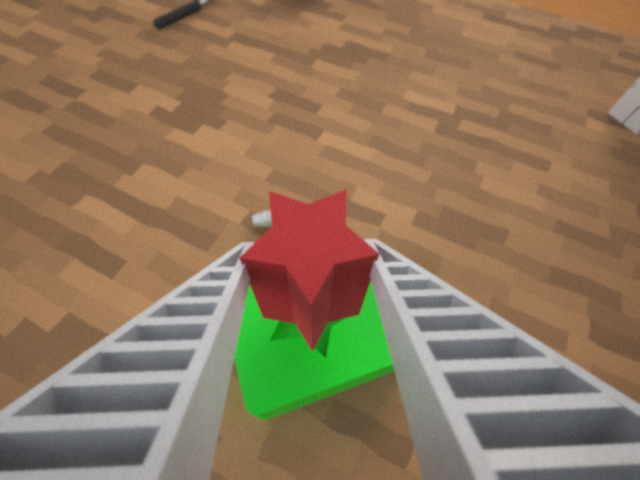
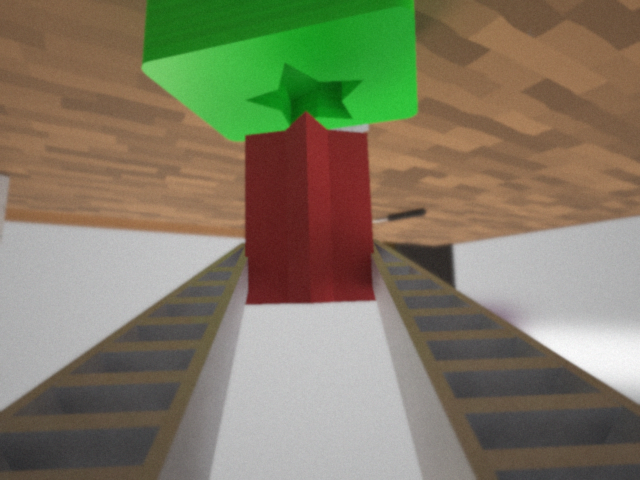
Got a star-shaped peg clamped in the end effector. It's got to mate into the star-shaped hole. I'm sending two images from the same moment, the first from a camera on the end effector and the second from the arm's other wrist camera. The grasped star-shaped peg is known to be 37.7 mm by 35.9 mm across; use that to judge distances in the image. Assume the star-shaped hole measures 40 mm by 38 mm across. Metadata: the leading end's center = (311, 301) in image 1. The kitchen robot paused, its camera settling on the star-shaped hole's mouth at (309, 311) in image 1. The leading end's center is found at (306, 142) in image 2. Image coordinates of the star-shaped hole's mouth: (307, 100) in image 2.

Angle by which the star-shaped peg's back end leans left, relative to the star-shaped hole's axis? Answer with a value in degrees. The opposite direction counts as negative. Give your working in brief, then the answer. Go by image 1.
Leading end at (311, 301)
50 mm back along its center line: (309, 238)
If it were straight, that would be at (313, 237)
The difference has a component of 3.8 px left
At about 3.57 px/mm, that's 3.8 / 3.57 = 1.1 mm
Its back end leans asin(1.1 / 50) = 1° that way, so its leading end points right
Answer: +1
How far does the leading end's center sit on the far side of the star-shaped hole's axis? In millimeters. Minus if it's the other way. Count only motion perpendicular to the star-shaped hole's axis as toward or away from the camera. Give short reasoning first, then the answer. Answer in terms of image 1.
Image 1: leading end at (311, 301), star-shaped hole at (309, 311)
Image 2: leading end at (306, 142), star-shaped hole at (307, 100)
Let g be the gap along the axis, d the offset away from image 1's camera, and s the offset to the right in image 1
s ≈ 0.4 mm
In image 1 it looks 4.0 mm out along the axis: 0.33 g + 0.95 d = 4.0
In image 2 it looks 12.6 mm out along the axis: 0.87 g + 0.5 d - 0.02 s = 12.6
Solving: g = 15.1 mm, d = -1.0 mm
Answer: -1.0
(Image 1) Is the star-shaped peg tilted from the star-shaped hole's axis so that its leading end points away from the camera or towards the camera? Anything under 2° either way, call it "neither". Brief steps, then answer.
Leading end at (311, 301)
50 mm back along its center line: (309, 238)
If it were straight, that would be at (313, 237)
The difference has a component of 1.0 px towards the camera
At about 3.07 px/mm, that's 1.0 / 3.07 = 0.3 mm
Its back end leans asin(0.3 / 50) = 0° that way
Answer: neither
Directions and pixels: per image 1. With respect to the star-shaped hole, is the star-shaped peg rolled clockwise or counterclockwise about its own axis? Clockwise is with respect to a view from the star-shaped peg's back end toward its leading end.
clockwise
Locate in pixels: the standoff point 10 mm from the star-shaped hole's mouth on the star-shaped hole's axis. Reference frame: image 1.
(309, 303)
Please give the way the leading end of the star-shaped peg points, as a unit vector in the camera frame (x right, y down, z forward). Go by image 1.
[-0.01, 0.50, 0.87]
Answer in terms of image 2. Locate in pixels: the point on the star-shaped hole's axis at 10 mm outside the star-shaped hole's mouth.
(307, 129)
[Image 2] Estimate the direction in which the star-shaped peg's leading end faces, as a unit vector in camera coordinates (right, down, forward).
[-0.03, -0.99, 0.16]
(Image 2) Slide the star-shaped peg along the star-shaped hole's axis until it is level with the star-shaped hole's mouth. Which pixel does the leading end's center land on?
(306, 99)
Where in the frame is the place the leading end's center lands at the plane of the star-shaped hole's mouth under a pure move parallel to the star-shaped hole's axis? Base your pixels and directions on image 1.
(310, 314)
